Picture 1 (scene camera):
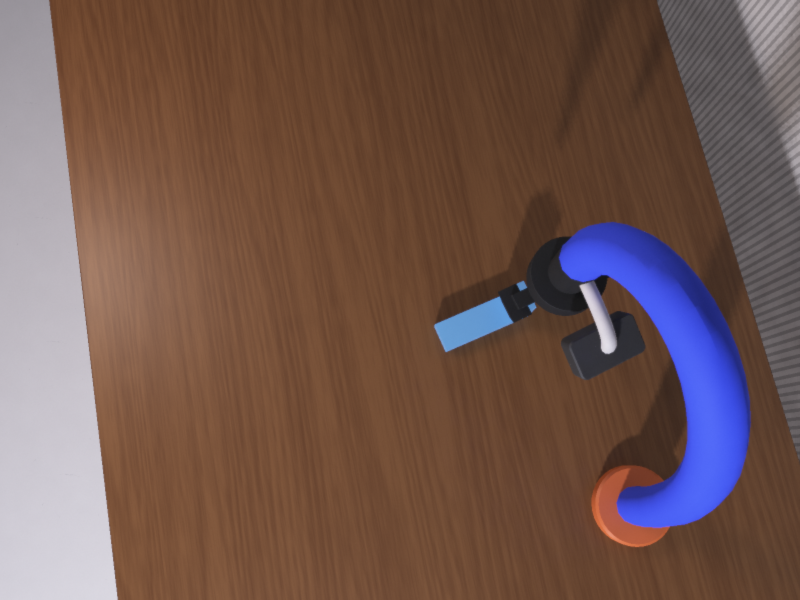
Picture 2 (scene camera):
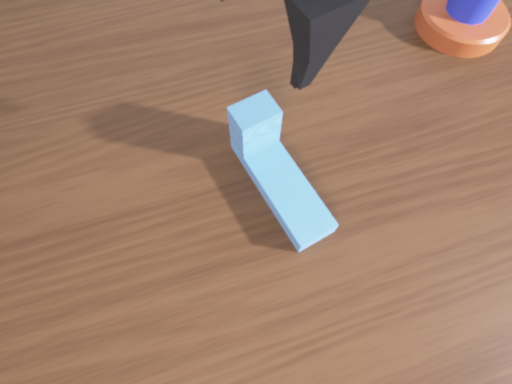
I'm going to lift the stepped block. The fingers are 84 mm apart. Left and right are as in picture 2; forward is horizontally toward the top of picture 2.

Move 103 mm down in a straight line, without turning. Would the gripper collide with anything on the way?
Yes
